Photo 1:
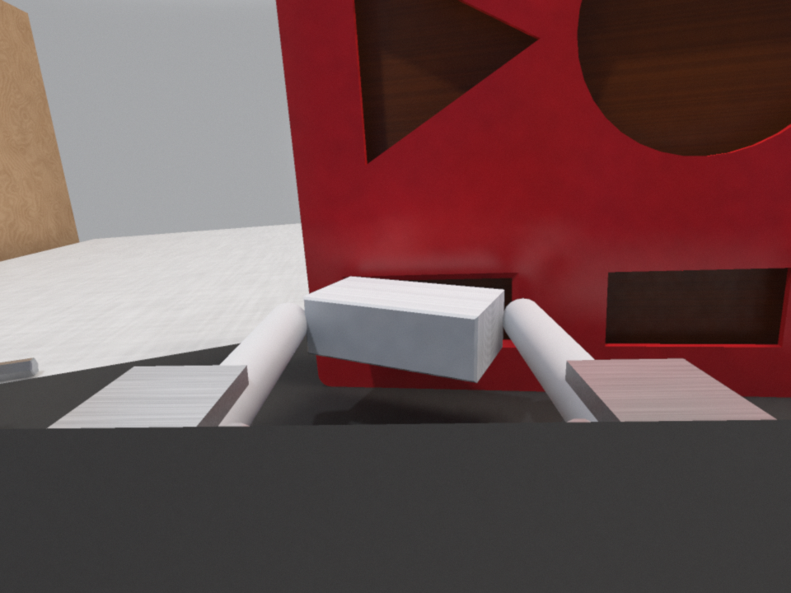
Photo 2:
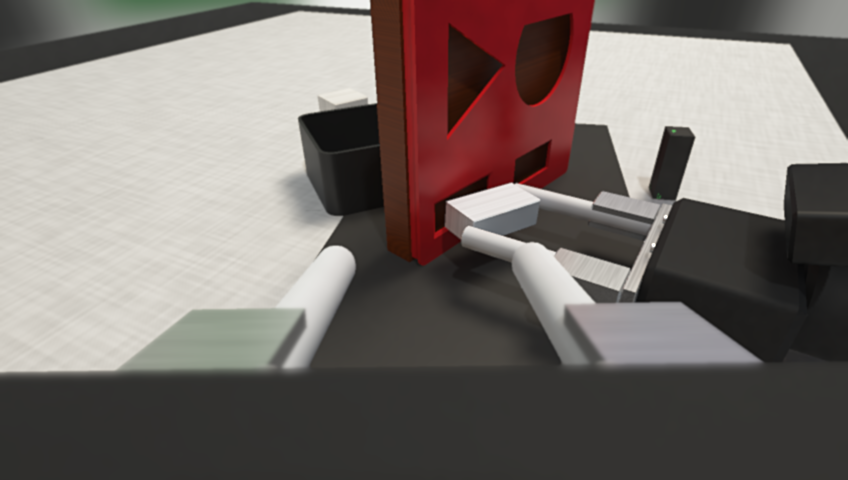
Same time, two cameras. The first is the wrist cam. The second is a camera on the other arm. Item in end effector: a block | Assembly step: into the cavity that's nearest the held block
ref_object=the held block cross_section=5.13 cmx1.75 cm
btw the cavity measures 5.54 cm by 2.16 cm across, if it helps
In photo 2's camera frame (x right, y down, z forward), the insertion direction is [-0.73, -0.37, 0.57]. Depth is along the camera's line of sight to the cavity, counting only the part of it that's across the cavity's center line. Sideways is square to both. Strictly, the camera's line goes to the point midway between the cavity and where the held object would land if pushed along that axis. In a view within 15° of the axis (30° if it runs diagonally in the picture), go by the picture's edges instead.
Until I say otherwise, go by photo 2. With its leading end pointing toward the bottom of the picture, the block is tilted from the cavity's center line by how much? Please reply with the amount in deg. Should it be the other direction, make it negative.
-9
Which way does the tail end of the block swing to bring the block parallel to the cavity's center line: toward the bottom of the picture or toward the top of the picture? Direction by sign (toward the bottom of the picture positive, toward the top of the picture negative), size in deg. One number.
-9
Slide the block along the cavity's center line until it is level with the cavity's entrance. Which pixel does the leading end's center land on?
(464, 198)
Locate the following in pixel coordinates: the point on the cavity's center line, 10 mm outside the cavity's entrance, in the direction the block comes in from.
(476, 208)
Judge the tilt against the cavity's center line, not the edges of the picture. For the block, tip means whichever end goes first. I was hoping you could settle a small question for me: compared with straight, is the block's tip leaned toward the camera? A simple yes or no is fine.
No
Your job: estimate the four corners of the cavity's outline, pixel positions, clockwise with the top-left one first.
(436, 205), (490, 174), (489, 202), (436, 235)
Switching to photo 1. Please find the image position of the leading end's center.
(423, 309)
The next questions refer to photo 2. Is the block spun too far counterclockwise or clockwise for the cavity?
Clockwise
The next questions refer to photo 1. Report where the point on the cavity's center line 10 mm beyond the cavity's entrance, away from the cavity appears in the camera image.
(424, 320)
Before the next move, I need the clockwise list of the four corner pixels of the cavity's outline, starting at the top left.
(347, 282), (512, 278), (512, 341), (353, 341)
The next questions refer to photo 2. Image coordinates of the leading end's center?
(478, 203)
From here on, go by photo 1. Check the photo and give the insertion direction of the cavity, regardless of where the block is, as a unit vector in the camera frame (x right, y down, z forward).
[0.20, -0.25, 0.95]
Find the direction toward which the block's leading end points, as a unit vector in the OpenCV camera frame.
[0.43, -0.25, 0.86]
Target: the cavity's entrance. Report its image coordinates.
(428, 311)
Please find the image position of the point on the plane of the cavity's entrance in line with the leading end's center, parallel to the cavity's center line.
(427, 299)
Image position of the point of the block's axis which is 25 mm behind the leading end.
(387, 334)
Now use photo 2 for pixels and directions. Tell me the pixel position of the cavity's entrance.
(464, 203)
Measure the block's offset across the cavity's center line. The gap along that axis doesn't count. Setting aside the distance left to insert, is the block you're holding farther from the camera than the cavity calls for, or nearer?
Nearer
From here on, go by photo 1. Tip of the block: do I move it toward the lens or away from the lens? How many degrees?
Away from the lens, 7°
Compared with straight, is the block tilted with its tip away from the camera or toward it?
It's tilted with its tip toward the camera.
